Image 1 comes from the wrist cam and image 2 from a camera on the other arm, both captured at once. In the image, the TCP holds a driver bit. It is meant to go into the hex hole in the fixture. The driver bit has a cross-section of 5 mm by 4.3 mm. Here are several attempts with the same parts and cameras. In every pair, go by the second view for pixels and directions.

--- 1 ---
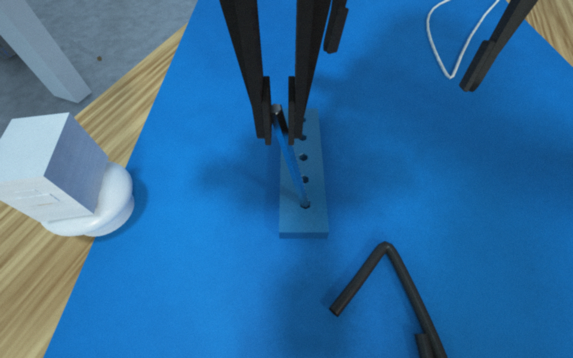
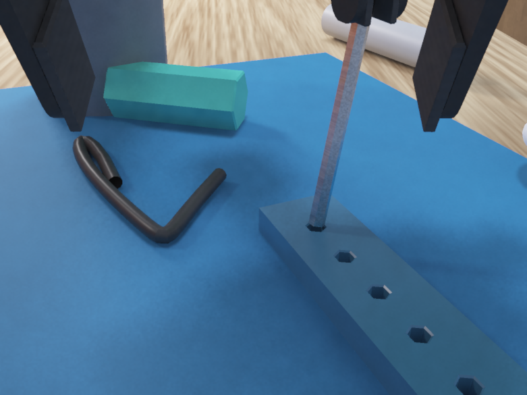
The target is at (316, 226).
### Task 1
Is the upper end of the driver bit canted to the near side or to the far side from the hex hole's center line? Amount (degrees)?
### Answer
9° to the far side
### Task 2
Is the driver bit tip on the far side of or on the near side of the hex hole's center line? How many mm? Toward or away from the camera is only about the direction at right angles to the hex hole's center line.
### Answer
0.1 mm to the far side
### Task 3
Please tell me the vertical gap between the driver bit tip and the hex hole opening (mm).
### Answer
0.6

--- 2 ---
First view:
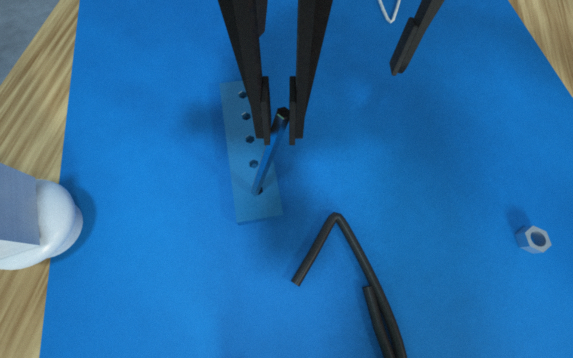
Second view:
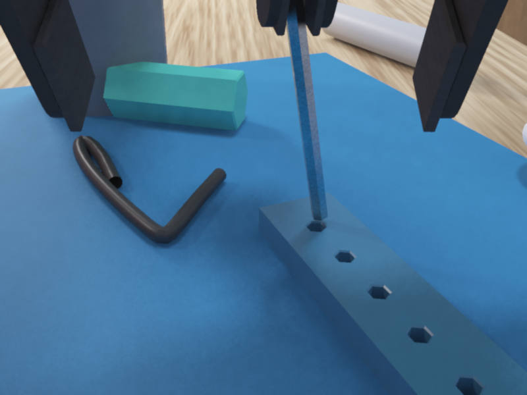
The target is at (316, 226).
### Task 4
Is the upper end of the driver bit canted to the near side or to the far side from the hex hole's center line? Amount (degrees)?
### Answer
7° to the near side
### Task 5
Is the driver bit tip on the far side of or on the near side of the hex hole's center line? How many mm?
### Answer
2.3 mm to the far side
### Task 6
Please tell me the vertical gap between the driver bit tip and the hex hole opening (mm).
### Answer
2.2

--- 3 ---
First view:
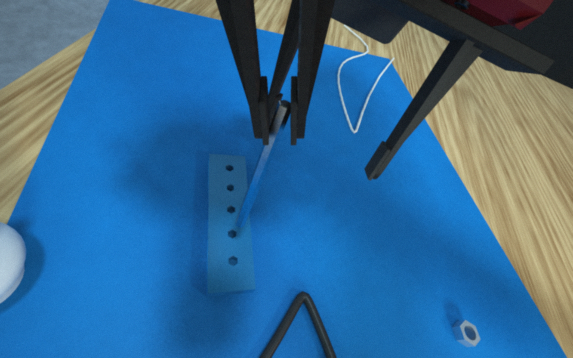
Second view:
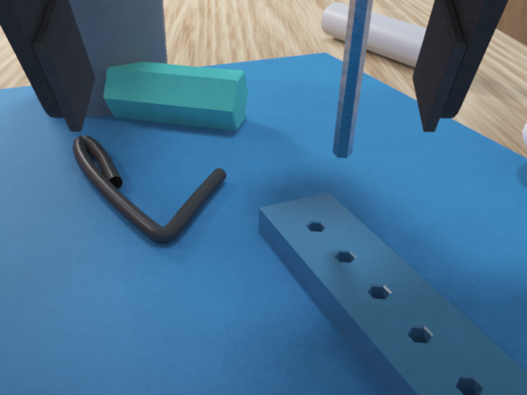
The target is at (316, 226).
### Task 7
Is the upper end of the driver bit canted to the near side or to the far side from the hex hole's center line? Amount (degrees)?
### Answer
8° to the near side
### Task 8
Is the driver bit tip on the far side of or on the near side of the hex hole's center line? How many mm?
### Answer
7.8 mm to the near side
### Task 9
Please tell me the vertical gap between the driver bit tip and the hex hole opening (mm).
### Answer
28.3

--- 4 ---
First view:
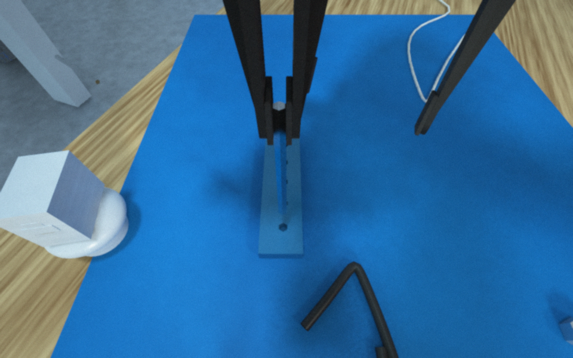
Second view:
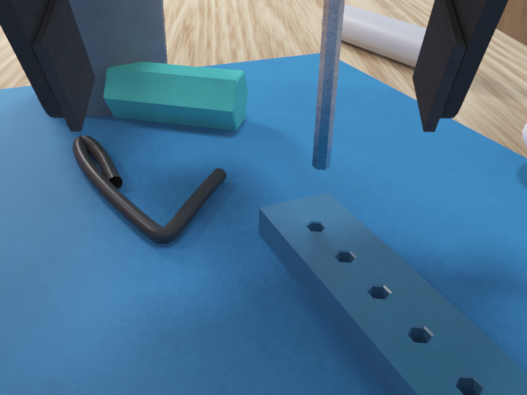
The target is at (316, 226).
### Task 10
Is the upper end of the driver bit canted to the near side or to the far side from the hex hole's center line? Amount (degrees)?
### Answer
0°
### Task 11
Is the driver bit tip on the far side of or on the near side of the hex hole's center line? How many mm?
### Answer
0.0 mm
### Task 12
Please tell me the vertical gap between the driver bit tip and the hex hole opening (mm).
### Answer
20.1

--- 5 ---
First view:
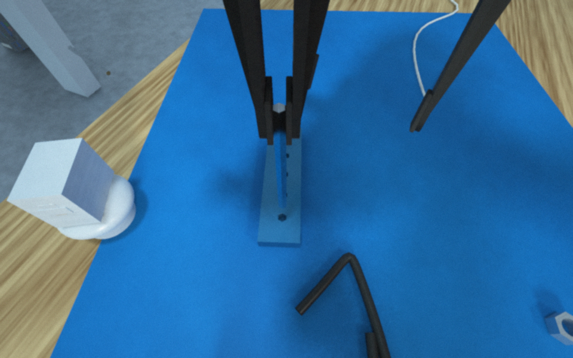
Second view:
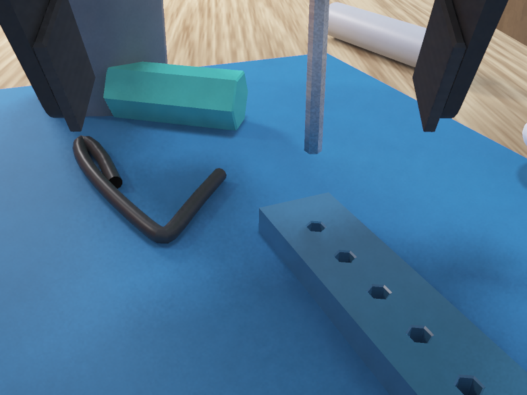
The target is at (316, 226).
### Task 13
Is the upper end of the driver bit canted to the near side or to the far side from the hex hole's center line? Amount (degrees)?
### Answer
2° to the far side
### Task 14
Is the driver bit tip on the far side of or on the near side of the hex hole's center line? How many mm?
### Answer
2.6 mm to the far side
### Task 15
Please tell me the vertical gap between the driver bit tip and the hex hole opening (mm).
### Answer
23.3
